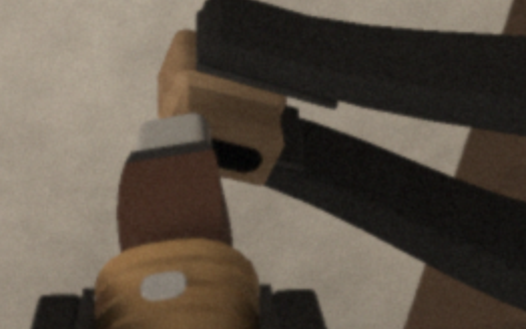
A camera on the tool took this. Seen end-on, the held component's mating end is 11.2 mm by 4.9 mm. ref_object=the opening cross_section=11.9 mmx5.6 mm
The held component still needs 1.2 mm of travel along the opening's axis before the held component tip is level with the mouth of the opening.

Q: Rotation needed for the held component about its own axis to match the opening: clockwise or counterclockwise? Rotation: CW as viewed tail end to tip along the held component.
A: Clockwise
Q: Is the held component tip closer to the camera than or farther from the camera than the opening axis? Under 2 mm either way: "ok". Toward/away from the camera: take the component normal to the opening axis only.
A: Closer
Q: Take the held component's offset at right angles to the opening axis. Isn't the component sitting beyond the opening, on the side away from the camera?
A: No
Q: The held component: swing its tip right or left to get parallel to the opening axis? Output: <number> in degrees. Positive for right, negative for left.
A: 0
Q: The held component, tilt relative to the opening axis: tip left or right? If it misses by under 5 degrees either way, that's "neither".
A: neither
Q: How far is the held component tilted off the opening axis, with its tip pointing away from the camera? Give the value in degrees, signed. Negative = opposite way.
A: 0
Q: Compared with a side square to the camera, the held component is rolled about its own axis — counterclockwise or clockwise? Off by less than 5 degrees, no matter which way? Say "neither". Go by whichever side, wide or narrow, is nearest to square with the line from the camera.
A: Counterclockwise
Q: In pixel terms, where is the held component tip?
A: (173, 128)
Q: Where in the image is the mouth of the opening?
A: (226, 155)
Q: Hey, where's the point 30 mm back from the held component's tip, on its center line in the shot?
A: (176, 278)
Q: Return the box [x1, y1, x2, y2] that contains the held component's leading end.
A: [139, 113, 208, 143]
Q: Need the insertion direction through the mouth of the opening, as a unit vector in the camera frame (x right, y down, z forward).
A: [-0.02, -0.61, 0.79]
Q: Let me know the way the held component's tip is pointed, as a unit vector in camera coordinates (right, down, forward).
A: [-0.01, -0.61, 0.79]
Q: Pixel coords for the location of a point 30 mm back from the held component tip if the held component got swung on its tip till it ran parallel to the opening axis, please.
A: (178, 278)
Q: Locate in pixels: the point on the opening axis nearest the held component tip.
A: (226, 160)
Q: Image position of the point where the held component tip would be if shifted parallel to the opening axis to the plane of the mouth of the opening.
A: (173, 123)
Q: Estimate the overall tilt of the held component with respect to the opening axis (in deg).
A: 0 degrees
